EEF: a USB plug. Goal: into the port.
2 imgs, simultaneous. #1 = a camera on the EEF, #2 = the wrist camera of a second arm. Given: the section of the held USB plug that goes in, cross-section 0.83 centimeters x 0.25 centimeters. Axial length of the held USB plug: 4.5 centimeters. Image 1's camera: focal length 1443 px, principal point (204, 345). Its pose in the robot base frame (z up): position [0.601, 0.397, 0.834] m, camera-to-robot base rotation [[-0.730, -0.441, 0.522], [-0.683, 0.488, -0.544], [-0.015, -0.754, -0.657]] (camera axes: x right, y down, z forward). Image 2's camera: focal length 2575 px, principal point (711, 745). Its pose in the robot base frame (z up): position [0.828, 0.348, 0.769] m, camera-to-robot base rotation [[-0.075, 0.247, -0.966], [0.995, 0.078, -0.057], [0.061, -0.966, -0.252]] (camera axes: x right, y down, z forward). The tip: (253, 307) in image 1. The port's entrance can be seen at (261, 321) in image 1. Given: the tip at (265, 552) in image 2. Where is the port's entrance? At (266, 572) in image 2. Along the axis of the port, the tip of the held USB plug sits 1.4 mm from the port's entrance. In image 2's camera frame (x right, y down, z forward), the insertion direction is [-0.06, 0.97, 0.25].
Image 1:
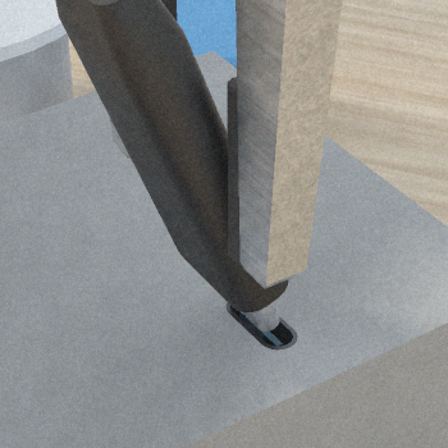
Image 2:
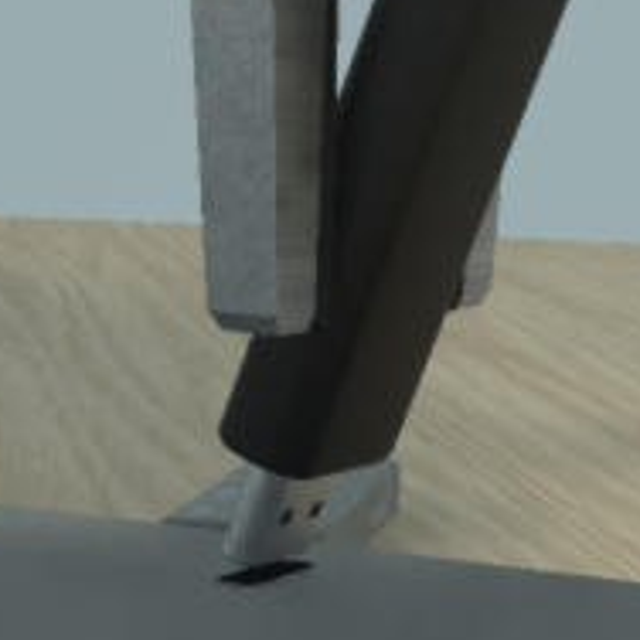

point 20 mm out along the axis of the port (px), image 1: (263, 159)
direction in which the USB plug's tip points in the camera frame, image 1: [0.31, 0.58, 0.76]
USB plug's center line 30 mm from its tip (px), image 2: (441, 86)
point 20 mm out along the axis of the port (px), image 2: (272, 241)
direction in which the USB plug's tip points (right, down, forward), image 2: [-0.39, 0.86, 0.33]
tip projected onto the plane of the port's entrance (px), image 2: (265, 576)
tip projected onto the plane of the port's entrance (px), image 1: (252, 318)
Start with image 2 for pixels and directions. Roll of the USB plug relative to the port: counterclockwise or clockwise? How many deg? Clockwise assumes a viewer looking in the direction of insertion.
clockwise, 1.6 deg
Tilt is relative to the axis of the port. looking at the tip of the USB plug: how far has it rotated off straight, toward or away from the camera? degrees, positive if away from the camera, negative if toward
+9.6°
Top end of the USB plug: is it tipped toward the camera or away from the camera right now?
toward
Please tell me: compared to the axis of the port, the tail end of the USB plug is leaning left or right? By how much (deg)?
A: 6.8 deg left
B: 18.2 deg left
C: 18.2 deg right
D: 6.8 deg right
C
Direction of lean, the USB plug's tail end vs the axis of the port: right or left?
right
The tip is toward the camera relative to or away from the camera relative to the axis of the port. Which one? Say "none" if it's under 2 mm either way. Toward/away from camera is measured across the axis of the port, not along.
none
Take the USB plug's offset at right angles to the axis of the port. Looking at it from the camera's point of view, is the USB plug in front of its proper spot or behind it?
front
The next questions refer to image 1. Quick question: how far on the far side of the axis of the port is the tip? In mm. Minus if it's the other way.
+0.6
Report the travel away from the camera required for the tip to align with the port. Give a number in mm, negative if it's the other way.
-0.6
